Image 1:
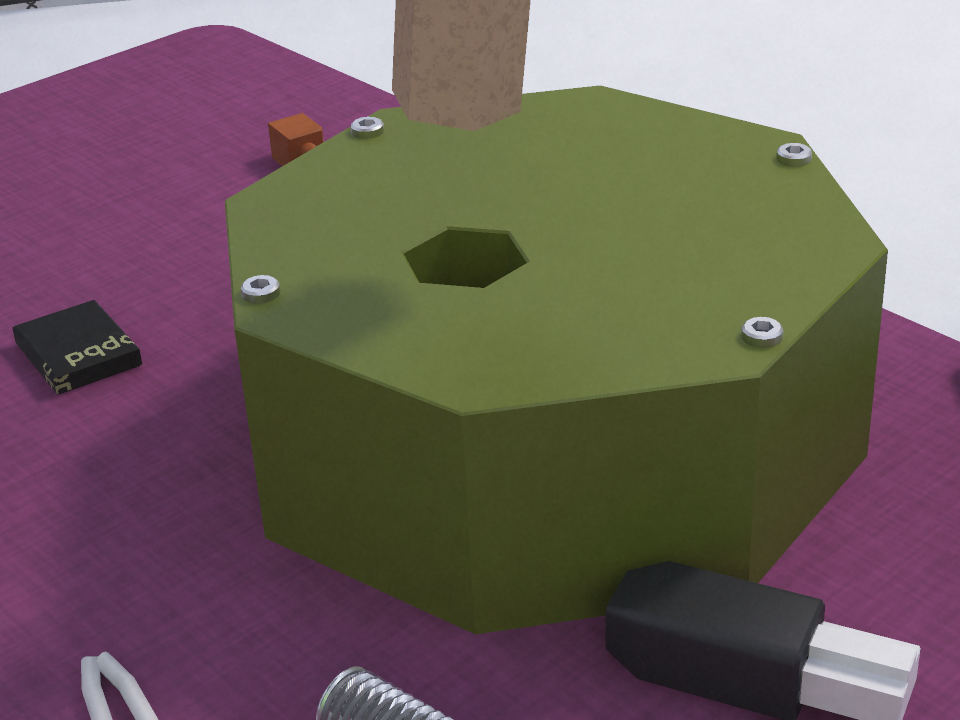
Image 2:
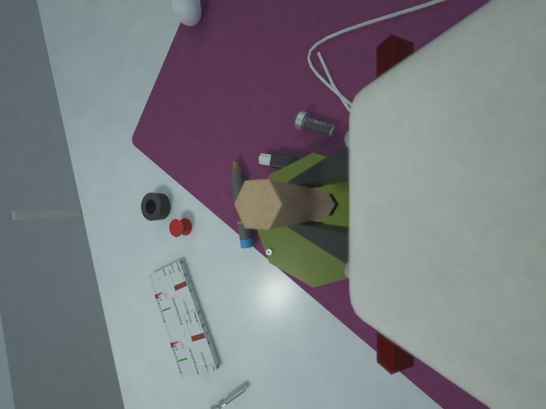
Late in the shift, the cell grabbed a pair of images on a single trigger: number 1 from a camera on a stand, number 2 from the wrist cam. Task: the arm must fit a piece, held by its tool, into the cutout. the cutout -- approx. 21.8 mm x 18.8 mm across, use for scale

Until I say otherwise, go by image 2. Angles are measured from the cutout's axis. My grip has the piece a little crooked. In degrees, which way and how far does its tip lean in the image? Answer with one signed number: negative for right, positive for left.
-7°
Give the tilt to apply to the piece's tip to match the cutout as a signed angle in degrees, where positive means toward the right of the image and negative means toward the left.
-7°
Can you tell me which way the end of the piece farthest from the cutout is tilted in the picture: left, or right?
Left
